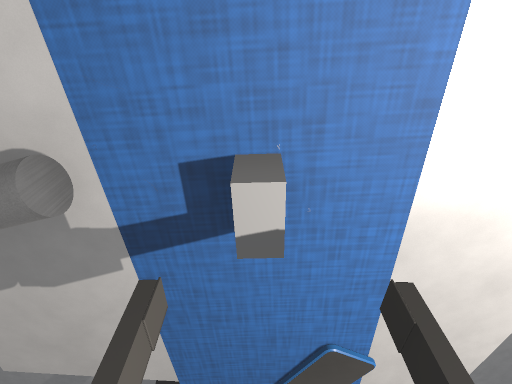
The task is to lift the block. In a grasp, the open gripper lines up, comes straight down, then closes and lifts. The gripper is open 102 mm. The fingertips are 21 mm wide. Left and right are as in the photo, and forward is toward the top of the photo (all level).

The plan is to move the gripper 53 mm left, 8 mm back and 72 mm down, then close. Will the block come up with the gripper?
No.
